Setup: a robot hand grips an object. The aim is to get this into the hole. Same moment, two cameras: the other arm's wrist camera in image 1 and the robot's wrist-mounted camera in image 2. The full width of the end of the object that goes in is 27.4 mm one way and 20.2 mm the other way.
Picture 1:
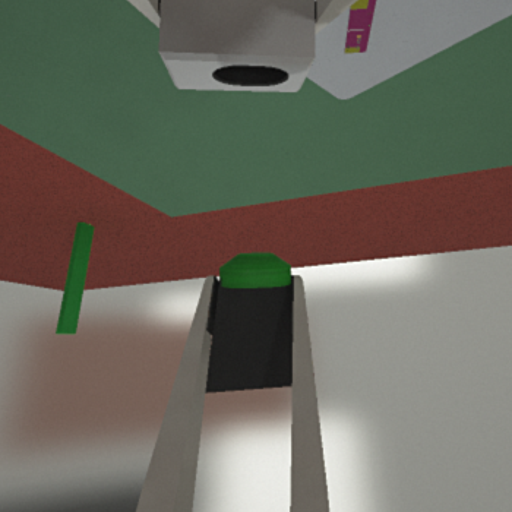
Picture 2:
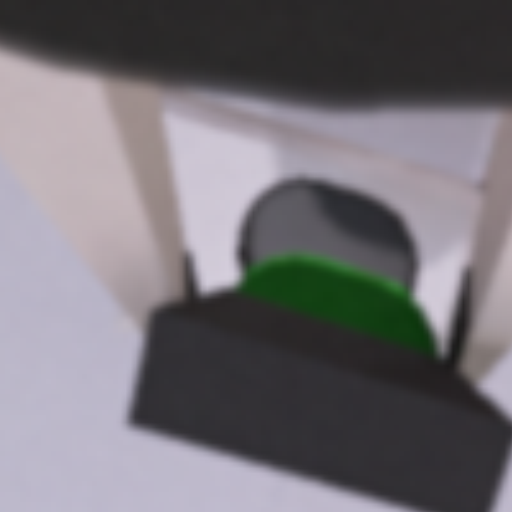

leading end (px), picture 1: x=255, y=253
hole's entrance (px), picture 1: x=250, y=76
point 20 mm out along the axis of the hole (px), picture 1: x=250, y=124
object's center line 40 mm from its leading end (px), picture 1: x=256, y=365
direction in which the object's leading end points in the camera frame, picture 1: [-0.02, -0.99, 0.15]
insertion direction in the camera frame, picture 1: [-0.01, -0.99, 0.13]
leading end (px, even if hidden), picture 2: x=330, y=344
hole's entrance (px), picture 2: x=328, y=261
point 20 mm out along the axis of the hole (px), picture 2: x=325, y=278
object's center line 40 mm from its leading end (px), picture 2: x=326, y=412
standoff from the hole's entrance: 70 mm
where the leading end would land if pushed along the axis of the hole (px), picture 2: x=339, y=265
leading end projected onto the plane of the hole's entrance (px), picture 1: x=255, y=76

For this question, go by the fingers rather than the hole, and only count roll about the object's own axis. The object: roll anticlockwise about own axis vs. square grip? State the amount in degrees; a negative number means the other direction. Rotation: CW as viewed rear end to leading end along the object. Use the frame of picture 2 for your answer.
-15

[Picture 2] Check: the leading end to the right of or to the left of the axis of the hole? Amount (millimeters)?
right, 2 mm

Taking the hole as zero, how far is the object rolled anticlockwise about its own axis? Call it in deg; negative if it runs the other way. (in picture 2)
-2
